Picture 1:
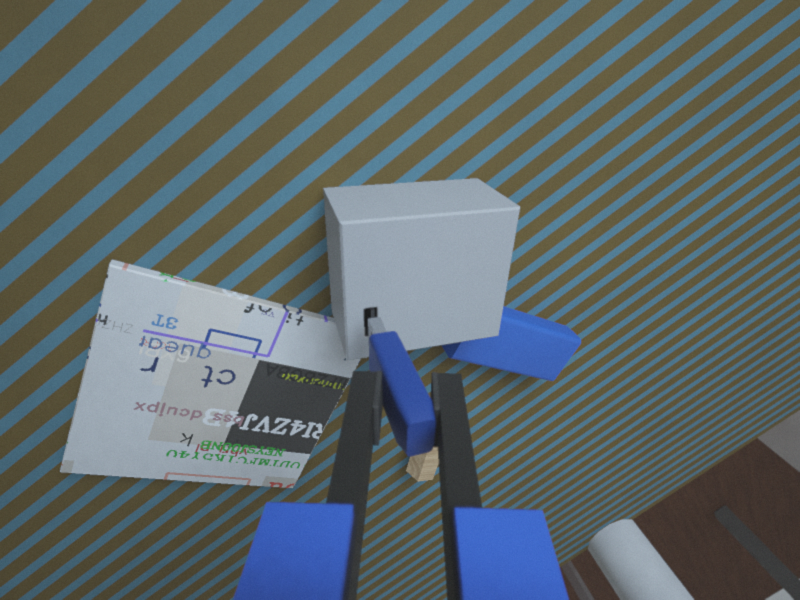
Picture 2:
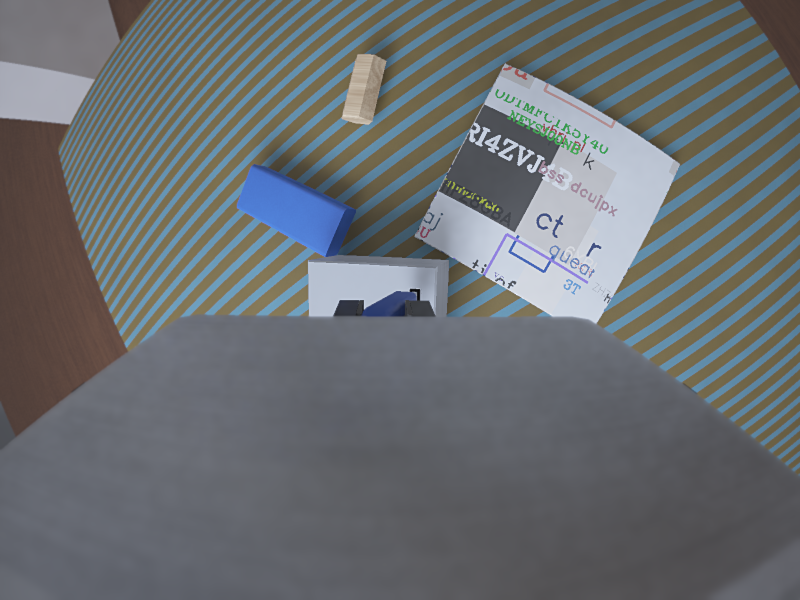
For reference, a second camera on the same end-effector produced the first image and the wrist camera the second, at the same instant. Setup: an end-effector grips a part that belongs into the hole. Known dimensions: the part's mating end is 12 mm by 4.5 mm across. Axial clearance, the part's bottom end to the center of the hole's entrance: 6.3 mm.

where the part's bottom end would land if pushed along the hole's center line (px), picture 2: (415, 302)
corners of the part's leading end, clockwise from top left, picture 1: (367, 318), (380, 316), (380, 343), (368, 345)
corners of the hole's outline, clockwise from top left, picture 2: (409, 288), (420, 289), (419, 316), (408, 315)

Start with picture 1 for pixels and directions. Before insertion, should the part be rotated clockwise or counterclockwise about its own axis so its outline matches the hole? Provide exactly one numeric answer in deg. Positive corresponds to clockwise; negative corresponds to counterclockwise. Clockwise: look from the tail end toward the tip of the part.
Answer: 0
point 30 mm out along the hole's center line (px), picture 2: (396, 316)
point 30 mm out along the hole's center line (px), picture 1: (392, 373)
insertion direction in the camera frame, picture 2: [0.27, -0.18, 0.95]
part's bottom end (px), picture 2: (411, 305)
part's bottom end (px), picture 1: (374, 331)
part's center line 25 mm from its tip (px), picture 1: (393, 375)
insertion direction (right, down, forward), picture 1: [-0.29, -0.51, 0.81]
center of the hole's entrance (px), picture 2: (414, 302)
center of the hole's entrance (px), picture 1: (370, 321)
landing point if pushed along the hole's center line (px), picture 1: (370, 321)

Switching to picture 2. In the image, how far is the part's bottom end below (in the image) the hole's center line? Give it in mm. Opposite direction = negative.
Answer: +0.1
